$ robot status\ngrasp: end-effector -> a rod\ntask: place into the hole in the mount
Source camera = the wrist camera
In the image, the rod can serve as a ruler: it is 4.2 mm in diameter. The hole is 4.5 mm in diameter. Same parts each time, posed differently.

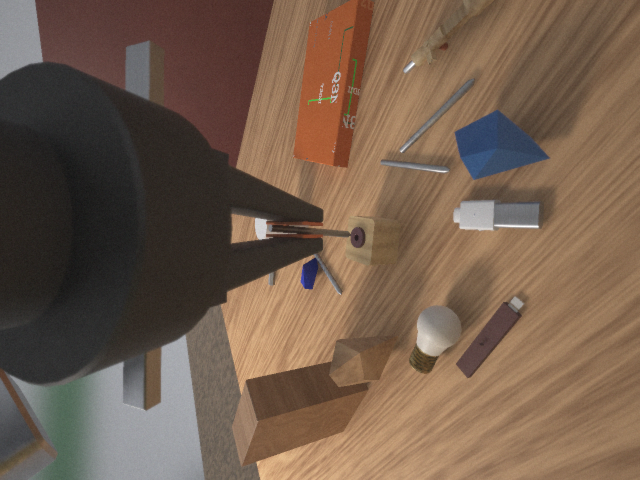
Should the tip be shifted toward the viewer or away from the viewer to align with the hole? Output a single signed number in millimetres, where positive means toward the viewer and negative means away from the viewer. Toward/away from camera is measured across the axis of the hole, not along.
-2.8
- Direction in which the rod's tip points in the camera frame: [0.81, 0.06, 0.59]

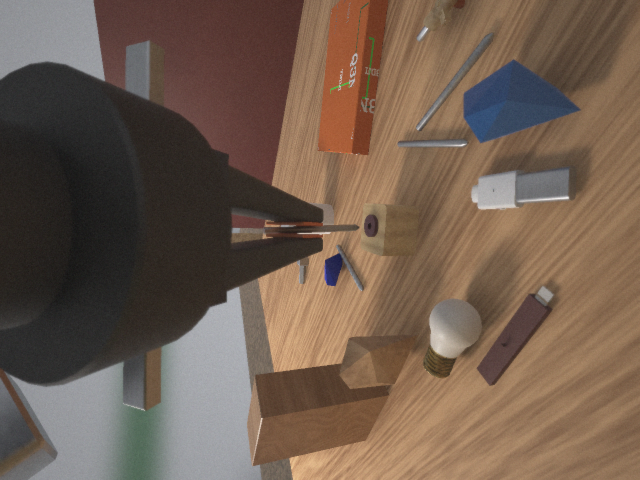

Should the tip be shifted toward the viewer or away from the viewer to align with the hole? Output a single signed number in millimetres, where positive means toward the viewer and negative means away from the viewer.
3.6
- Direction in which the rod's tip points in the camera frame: [0.96, -0.04, 0.27]

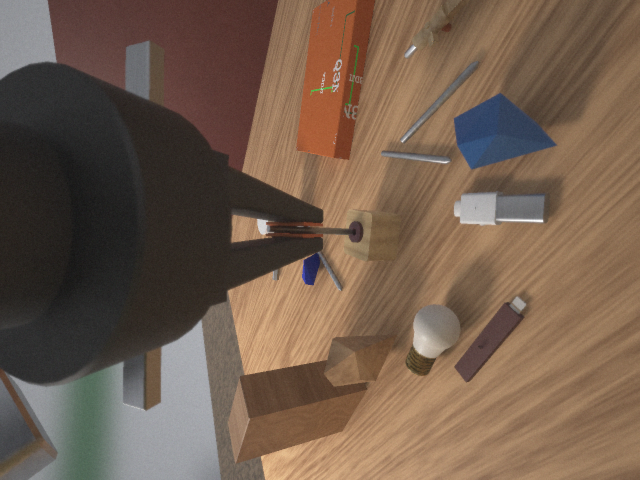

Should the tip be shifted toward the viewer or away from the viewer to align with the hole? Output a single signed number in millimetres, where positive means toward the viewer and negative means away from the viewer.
1.1
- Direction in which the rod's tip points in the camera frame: [0.85, 0.03, 0.52]

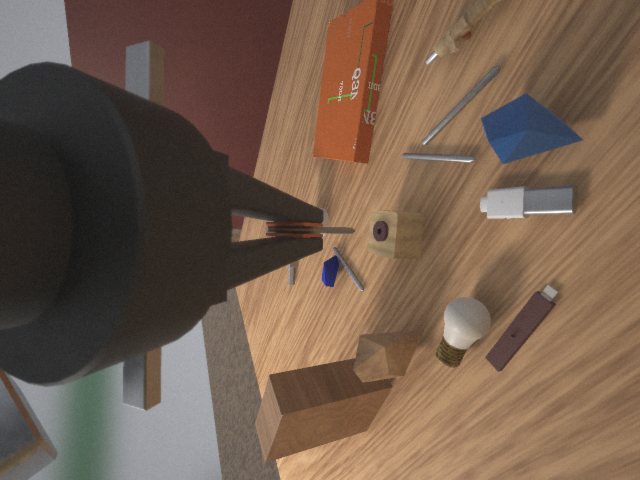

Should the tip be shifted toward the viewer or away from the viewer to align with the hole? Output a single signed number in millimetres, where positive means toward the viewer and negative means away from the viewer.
0.0
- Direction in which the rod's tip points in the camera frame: [0.89, 0.01, 0.46]
